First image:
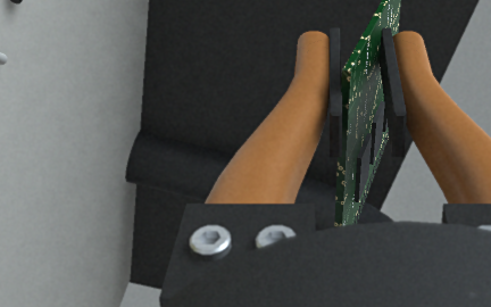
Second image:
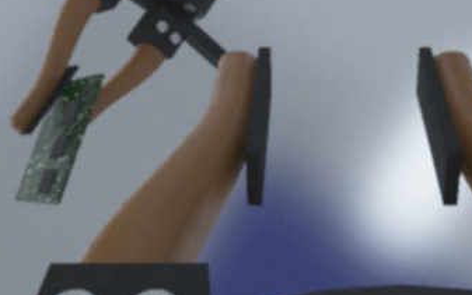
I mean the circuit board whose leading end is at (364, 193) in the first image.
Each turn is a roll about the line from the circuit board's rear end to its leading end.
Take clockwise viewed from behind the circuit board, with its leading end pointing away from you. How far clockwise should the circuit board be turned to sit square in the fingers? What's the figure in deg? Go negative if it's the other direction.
-16
